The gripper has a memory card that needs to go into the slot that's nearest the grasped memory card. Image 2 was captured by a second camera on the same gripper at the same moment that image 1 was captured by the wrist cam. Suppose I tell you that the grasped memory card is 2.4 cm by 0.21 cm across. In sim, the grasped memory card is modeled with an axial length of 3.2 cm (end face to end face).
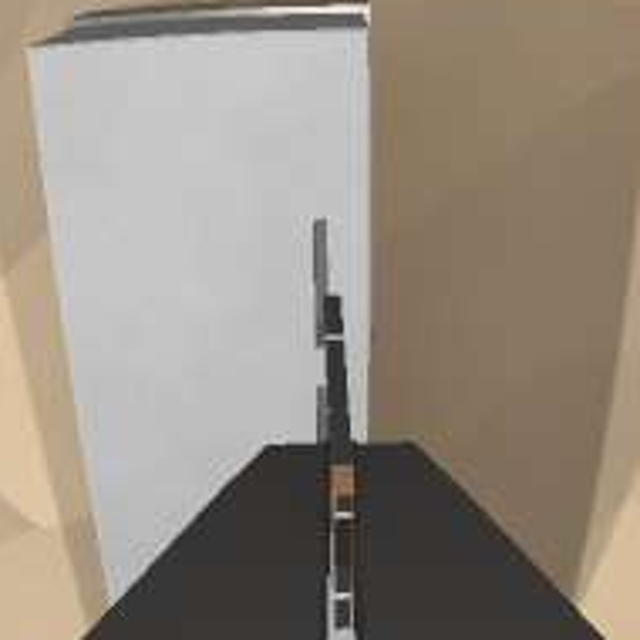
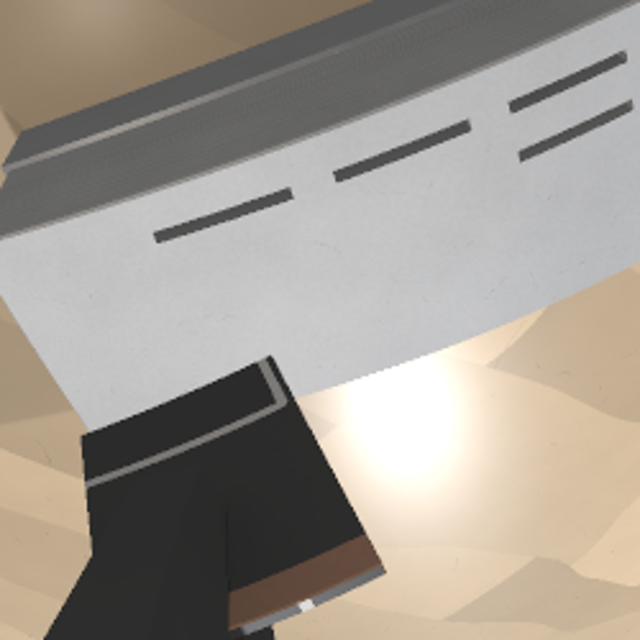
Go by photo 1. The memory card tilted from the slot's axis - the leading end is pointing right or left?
left

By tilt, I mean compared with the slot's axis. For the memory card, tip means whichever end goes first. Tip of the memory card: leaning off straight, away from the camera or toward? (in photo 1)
Toward

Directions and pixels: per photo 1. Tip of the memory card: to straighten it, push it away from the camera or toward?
Away

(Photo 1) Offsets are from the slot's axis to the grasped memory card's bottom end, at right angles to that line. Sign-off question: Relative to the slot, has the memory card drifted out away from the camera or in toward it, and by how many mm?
In toward the camera, 5.7 mm

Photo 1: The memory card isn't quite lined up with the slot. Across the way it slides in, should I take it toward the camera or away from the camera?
away
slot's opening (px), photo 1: x=321, y=286
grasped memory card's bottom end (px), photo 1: x=333, y=368
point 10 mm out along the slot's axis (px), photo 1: x=320, y=309
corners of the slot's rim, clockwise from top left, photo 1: x=312, y=219, x=327, y=219, x=328, y=349, x=315, y=349
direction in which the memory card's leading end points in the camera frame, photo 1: [0.03, -0.69, 0.72]
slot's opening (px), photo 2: x=222, y=216
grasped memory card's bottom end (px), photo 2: x=178, y=402
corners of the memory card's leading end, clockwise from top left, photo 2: x=80, y=434, x=271, y=353, x=276, y=365, x=88, y=445
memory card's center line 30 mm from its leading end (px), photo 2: x=241, y=611
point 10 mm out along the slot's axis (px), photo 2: x=224, y=249
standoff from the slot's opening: 42.4 mm
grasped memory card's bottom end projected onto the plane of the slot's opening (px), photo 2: x=186, y=217
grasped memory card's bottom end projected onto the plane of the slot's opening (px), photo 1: x=332, y=255

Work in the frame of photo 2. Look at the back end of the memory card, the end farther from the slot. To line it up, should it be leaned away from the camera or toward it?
Away

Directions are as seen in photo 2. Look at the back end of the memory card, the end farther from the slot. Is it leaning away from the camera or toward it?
Toward it
